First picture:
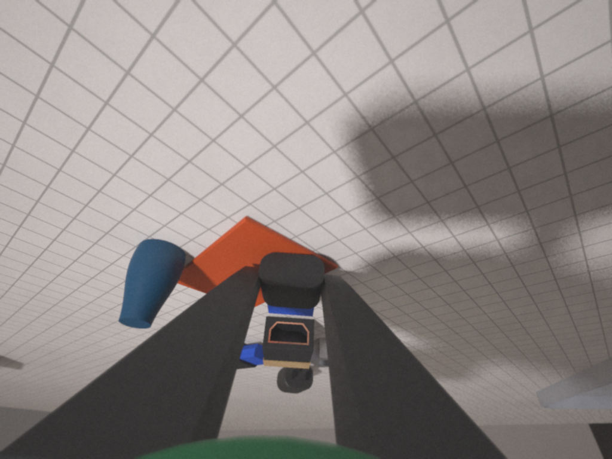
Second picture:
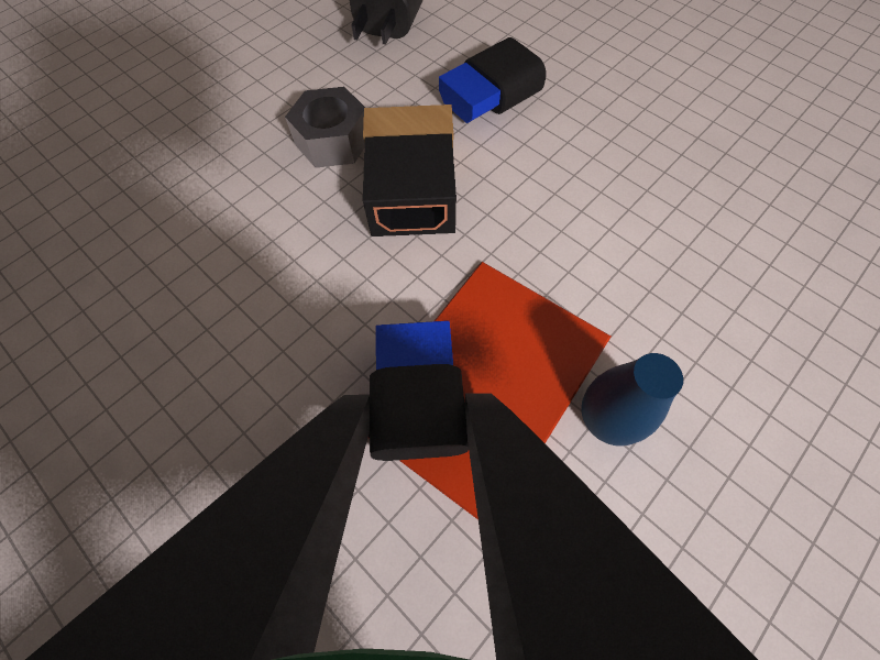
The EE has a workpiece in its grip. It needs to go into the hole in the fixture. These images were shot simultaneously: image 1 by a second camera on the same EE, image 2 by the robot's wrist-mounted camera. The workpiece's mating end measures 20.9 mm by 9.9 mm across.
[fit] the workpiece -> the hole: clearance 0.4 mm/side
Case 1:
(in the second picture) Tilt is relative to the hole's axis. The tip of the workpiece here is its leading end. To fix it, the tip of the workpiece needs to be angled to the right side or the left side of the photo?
It needs to be angled to the right side.
